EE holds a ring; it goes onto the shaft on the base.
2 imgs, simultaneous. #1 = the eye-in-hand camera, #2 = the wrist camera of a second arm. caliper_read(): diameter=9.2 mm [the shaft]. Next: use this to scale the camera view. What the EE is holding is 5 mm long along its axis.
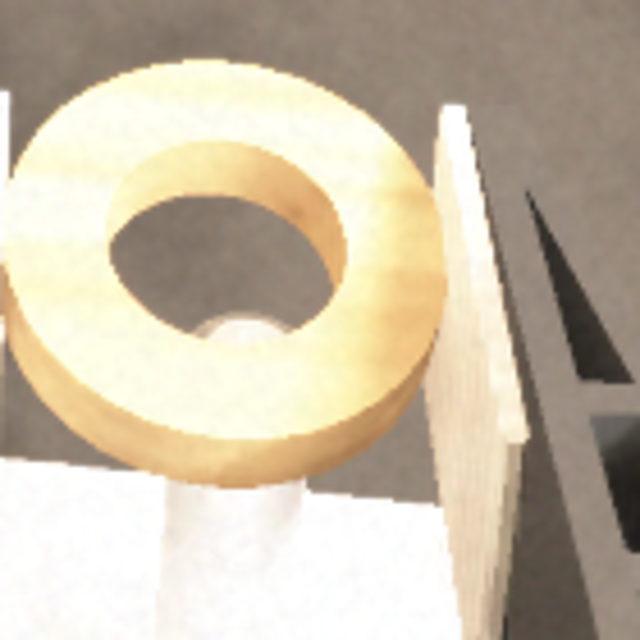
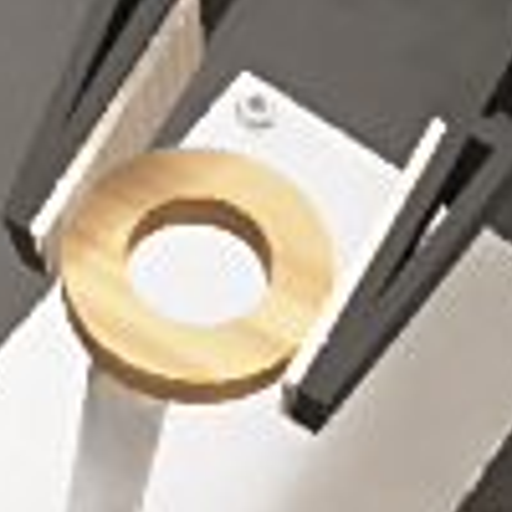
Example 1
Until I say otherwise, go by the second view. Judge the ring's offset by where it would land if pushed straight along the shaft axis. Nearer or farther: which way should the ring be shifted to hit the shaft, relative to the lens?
Nearer
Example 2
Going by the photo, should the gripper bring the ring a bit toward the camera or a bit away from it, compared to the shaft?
A bit toward the camera, 2.9 mm.
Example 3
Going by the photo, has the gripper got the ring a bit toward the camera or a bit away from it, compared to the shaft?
A bit away from the camera, 2.9 mm.
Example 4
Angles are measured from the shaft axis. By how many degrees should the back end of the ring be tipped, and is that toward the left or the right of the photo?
2.9°, toward the right.
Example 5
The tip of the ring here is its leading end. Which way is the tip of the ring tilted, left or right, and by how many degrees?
Right, 2.9 degrees
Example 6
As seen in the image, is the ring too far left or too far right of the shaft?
Too far right
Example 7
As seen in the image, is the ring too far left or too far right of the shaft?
Too far right
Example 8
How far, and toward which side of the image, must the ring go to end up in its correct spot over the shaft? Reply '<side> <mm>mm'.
left 4.0mm
